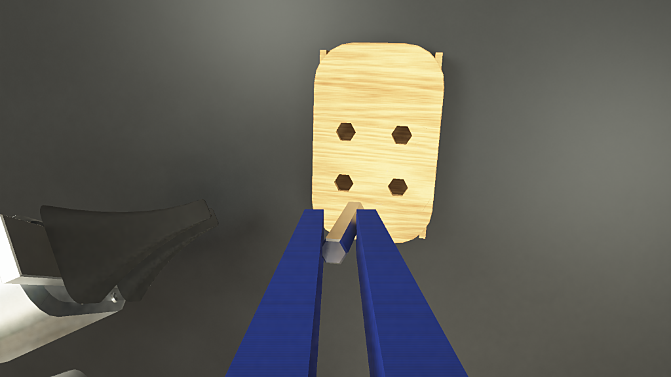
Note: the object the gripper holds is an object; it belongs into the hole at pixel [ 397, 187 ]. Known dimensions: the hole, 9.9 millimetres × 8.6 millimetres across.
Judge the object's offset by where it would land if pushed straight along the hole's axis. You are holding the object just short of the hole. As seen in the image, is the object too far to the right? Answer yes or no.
No
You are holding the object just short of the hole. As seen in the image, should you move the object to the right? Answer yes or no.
Yes
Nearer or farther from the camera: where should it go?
nearer
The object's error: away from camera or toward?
Away from the camera.
